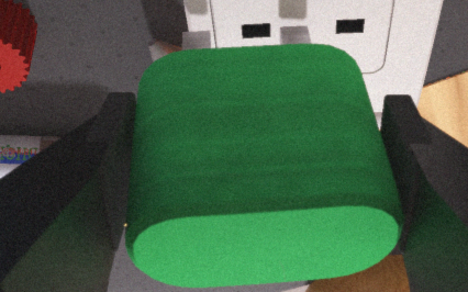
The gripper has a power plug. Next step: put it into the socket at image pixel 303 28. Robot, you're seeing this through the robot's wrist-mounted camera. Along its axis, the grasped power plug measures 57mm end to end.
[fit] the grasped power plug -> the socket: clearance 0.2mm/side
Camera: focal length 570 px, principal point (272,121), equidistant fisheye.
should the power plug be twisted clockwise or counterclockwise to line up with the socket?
counterclockwise

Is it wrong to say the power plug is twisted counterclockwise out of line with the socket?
Yes

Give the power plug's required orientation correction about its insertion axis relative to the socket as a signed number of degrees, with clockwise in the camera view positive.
-2.8°

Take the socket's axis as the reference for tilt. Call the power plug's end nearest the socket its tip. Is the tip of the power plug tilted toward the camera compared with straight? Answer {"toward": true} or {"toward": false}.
{"toward": false}

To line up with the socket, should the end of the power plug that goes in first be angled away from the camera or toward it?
toward

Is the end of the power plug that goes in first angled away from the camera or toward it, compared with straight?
away

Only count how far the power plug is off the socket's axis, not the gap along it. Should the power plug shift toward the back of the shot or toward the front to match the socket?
Toward the back

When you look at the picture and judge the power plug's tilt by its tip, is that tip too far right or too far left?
The tip is too far left.

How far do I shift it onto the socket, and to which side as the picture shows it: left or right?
13.5 mm to the right

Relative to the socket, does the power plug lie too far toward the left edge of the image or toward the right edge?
It lies too far toward the left edge.
